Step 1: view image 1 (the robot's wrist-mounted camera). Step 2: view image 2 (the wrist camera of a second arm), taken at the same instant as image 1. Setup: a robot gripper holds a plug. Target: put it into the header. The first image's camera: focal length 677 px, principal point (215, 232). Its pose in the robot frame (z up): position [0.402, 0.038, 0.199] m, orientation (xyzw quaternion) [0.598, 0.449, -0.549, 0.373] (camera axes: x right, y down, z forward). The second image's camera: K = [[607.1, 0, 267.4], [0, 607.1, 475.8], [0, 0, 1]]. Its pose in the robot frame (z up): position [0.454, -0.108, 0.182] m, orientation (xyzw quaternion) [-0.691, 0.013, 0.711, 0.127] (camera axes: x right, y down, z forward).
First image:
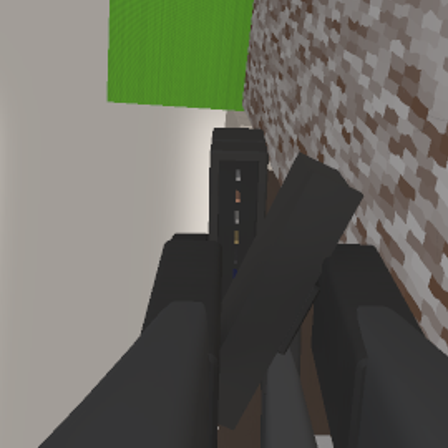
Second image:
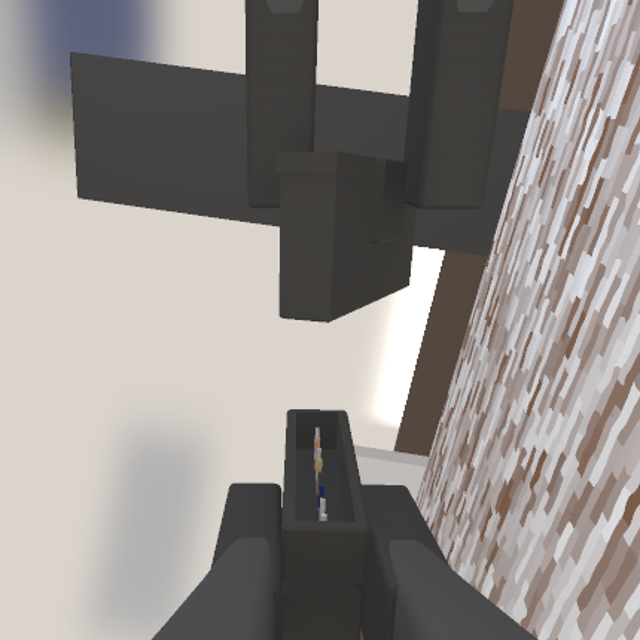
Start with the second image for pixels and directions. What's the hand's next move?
Tilt the plug's rear end 2.4° to the near side, pivoting on its leading end. Turn it 24.0° counterclockwise, as seen from its rear end. Shift the plug 3.6 mm left and 7.7 mm to the near side. Then push it straight in.
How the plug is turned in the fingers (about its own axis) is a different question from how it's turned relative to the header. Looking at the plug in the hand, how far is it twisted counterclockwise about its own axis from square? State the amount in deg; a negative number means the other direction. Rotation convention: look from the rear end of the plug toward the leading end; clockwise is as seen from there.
-24.0
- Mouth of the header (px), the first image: (236, 254)
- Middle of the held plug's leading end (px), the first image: (264, 263)
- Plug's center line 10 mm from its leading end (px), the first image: (268, 286)
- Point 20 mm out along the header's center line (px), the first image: (236, 299)
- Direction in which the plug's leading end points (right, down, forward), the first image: [0.02, -0.30, 0.95]
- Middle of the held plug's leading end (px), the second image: (354, 300)
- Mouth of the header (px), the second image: (320, 456)
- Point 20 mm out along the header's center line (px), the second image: (326, 323)
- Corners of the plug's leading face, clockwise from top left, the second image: (278, 318), (370, 284), (409, 286), (329, 323)
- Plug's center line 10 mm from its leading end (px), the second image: (358, 226)
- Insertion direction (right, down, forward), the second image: [0.00, 0.89, 0.46]
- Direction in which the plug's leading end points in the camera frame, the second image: [0.00, 0.91, 0.42]
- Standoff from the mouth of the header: 21.8 mm
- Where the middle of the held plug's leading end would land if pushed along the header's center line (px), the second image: (345, 437)
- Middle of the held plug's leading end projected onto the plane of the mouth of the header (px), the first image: (259, 219)
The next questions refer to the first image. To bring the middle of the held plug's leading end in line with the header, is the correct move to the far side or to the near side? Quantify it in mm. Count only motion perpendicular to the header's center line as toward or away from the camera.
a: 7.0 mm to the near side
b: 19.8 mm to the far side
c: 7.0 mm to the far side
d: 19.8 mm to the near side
c
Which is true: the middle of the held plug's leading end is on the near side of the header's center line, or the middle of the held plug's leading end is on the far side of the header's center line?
Near side
